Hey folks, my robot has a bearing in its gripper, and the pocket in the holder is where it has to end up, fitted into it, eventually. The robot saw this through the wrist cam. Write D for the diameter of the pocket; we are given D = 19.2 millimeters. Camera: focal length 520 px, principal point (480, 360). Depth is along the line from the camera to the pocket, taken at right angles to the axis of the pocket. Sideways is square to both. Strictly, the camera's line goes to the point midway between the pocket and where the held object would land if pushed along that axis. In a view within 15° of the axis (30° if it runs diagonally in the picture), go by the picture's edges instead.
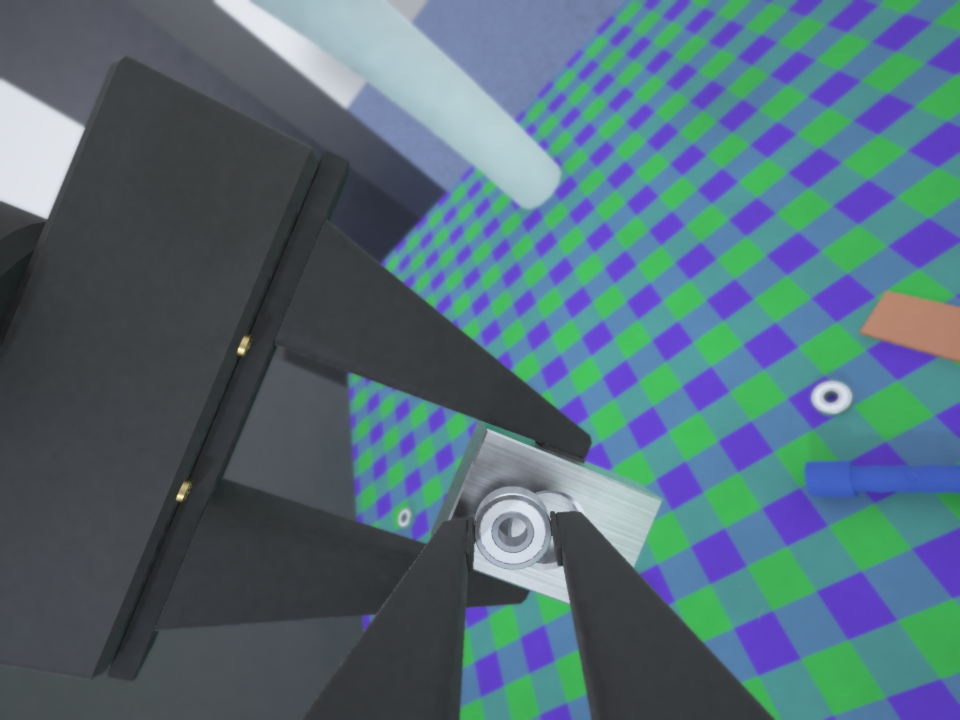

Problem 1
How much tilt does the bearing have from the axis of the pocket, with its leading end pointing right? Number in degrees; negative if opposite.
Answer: 9
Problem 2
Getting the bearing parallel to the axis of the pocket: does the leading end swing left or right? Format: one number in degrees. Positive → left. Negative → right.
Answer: 9
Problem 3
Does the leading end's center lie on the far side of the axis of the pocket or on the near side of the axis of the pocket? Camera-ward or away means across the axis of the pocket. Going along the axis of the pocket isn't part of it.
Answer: Near side
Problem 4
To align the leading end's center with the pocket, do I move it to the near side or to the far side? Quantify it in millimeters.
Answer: 9 mm to the far side
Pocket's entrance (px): (548, 530)
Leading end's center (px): (512, 523)
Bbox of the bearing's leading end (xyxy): [474, 486, 549, 559]
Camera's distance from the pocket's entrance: 14.5 cm
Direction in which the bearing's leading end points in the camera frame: [0.05, -0.06, 1.00]
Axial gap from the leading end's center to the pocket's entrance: 4 mm
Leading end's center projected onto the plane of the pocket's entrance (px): (509, 517)
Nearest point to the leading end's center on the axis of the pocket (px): (552, 536)
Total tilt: 10°
